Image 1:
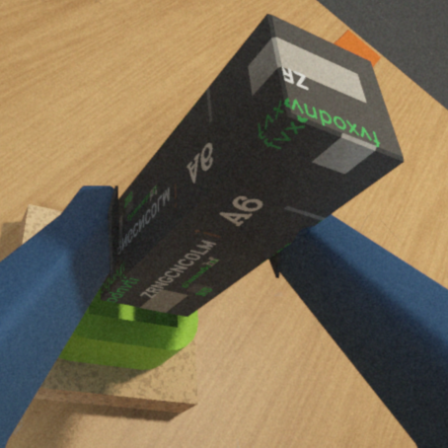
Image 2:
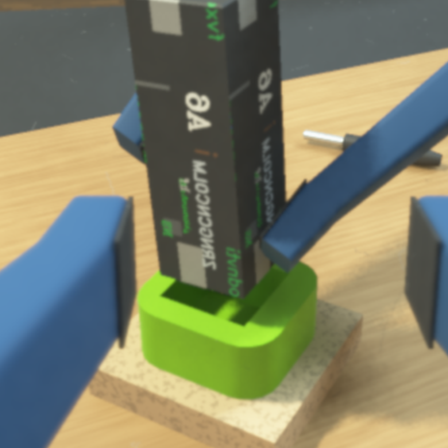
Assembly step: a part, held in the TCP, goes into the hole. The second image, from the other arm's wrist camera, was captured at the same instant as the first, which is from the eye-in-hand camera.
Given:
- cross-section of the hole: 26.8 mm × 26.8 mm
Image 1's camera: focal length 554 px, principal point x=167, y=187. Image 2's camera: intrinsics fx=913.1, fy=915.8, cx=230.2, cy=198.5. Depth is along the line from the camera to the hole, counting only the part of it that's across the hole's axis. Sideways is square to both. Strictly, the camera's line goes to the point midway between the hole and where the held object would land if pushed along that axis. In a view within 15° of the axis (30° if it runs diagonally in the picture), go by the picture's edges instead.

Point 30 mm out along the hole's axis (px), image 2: x=224, y=193
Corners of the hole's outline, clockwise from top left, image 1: x=94, y=229, x=175, y=246, x=178, y=327, x=88, y=313
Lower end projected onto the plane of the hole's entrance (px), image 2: x=225, y=284
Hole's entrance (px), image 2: x=225, y=284
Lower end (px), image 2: x=225, y=262
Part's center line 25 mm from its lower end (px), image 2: x=218, y=183
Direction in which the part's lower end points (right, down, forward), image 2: [0.07, 0.86, 0.50]
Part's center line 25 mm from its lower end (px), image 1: x=188, y=224
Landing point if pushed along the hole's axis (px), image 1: x=135, y=277
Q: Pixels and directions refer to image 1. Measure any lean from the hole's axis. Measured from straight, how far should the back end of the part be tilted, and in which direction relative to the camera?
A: 2°, toward the camera
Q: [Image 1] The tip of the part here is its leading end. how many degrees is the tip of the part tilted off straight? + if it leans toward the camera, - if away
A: +2°
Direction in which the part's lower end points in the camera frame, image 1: [-0.47, 0.52, 0.71]
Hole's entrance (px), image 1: x=135, y=277
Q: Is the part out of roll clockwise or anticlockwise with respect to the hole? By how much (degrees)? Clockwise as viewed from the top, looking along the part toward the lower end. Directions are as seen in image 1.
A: 0 degrees
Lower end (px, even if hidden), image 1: x=145, y=266
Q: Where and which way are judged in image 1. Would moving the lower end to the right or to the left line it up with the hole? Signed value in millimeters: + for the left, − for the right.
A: 0.0
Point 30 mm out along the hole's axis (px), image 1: x=178, y=228
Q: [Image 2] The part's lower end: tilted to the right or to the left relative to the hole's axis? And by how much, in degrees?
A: 4 degrees right
